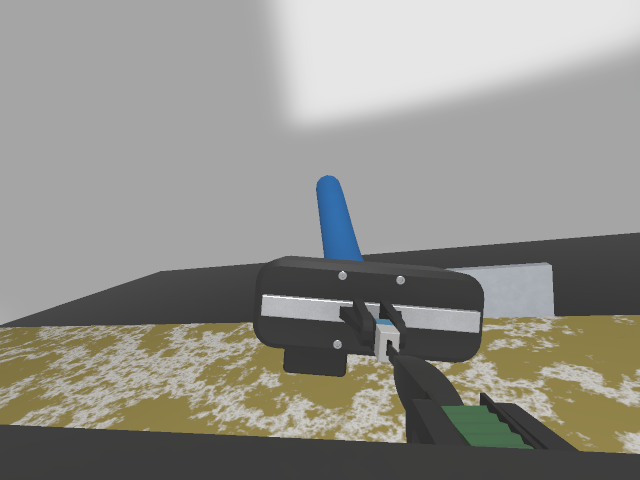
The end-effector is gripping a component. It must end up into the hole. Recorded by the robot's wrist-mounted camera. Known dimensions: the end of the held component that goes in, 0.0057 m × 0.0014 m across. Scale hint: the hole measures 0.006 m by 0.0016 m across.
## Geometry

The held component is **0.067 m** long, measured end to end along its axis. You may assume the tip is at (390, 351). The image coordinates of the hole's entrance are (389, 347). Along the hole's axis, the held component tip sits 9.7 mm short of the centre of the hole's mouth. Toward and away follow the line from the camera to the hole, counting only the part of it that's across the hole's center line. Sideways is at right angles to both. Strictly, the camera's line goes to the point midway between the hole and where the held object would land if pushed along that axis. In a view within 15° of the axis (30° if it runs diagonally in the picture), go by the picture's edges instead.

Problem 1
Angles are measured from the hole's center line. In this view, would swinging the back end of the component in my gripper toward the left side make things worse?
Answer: No
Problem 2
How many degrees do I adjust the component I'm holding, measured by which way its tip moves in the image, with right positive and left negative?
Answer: 4.7°
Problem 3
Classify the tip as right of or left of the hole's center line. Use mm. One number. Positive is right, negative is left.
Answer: -0.4
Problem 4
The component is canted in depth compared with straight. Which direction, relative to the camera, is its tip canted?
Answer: Toward the camera
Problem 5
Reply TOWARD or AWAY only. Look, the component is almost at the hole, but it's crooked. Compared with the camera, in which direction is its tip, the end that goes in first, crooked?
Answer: TOWARD
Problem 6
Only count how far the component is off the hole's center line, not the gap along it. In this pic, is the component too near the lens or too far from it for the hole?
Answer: Too near
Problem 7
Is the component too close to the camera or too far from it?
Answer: Too close
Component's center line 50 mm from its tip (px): (458, 433)
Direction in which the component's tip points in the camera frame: [-0.07, 0.00, 1.00]
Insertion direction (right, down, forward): [0.03, 0.01, 1.00]
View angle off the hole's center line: 20.3°
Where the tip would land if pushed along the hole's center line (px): (385, 343)
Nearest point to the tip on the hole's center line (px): (394, 356)
